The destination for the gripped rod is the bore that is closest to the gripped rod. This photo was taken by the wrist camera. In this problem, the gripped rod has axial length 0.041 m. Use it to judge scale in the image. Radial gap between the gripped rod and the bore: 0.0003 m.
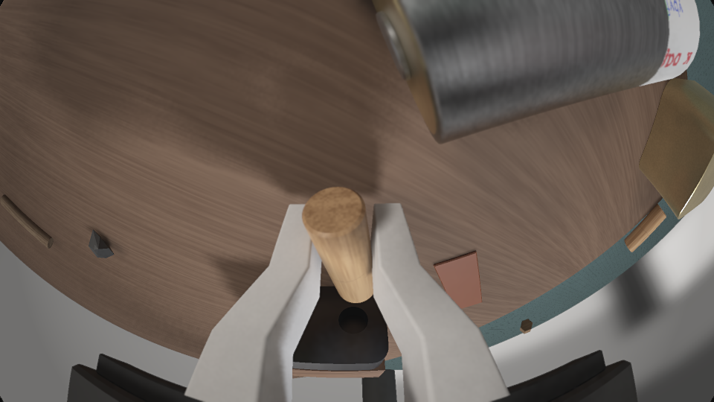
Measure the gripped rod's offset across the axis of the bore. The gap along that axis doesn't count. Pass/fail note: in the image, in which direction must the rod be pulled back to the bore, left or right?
Left
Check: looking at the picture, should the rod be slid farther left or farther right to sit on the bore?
Farther left
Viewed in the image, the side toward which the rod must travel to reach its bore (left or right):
Left
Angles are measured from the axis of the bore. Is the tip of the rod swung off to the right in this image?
Yes.
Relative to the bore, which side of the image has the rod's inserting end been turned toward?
Right
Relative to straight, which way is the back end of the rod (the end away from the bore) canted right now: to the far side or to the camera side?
Camera side
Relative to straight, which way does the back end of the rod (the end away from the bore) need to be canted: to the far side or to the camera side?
Far side
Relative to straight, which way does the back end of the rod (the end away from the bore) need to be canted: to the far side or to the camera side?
Far side
